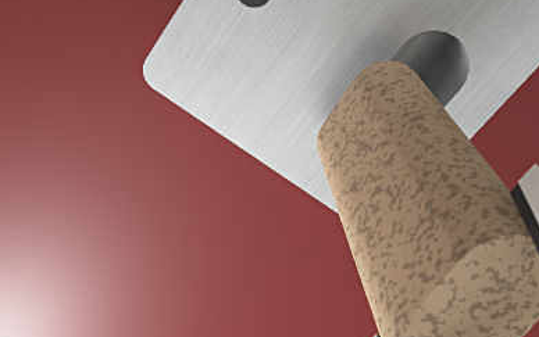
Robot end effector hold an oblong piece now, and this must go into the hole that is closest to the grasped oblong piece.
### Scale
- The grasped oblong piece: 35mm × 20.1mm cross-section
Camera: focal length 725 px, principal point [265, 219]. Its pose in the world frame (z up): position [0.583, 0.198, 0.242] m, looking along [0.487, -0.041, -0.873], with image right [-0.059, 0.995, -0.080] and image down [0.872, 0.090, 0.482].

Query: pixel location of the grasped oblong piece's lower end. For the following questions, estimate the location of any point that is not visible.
[368, 119]
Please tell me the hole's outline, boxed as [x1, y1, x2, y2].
[358, 30, 469, 143]
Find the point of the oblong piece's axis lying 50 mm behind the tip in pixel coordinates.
[416, 208]
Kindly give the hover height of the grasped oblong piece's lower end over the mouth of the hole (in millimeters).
14 mm
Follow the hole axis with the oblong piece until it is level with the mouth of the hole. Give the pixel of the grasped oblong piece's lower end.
[366, 101]
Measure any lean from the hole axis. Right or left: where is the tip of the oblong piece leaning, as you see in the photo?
left
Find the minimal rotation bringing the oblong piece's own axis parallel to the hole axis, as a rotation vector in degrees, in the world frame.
[9, -1, 0]
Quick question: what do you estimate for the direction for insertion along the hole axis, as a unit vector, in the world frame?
[0.00, 0.00, -1.00]
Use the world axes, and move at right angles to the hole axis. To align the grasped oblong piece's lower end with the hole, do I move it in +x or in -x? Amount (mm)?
-x, 5 mm
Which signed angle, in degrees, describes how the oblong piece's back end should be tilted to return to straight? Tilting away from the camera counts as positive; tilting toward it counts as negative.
-4°
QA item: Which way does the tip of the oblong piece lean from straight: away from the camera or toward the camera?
The tip leans 4° toward the camera.
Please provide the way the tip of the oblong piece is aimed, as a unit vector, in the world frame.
[-0.01, -0.16, -0.99]
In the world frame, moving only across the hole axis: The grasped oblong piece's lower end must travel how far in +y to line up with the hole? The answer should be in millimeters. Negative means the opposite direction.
13
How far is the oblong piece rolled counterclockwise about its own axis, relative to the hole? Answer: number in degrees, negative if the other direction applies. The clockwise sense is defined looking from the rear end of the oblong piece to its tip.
3
